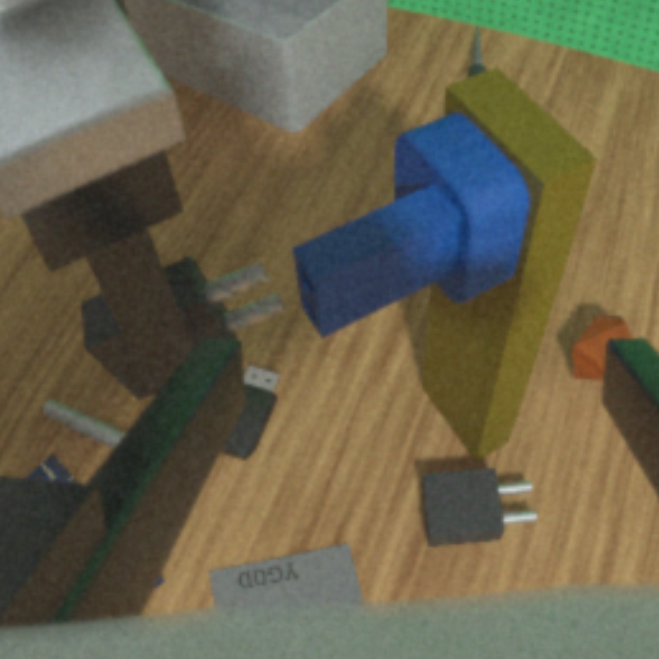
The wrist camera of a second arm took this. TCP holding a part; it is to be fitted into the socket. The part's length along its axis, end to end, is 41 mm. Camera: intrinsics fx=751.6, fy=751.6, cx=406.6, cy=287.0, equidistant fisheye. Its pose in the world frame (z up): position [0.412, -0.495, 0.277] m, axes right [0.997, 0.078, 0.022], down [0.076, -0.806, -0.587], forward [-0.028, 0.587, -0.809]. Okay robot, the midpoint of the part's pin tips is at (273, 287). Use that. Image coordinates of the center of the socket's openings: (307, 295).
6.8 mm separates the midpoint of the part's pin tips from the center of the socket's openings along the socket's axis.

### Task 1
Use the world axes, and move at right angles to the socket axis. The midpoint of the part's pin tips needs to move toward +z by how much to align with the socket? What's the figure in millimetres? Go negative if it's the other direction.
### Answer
-5.2

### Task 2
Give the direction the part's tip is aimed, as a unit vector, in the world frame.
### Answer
[0.90, 0.40, 0.20]
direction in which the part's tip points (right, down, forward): [0.93, -0.37, 0.05]

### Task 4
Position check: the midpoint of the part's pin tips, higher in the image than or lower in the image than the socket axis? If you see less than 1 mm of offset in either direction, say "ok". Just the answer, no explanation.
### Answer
higher

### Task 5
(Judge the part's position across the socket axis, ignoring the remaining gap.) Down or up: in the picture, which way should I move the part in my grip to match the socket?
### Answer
down

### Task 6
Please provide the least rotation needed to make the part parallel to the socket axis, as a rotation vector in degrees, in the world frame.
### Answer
[-7, 9, 13]

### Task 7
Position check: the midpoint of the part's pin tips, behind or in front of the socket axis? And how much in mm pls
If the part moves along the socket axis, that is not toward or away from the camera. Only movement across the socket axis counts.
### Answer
Unclear from this view: probably between 12.0 mm in front and 0.0 mm. A closer look or another angle would help.

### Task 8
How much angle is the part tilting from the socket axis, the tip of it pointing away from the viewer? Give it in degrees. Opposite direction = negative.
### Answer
-17
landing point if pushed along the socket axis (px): (300, 274)
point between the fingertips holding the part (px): (159, 341)
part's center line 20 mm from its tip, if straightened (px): (191, 326)

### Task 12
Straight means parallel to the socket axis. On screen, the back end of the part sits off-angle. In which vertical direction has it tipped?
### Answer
Up
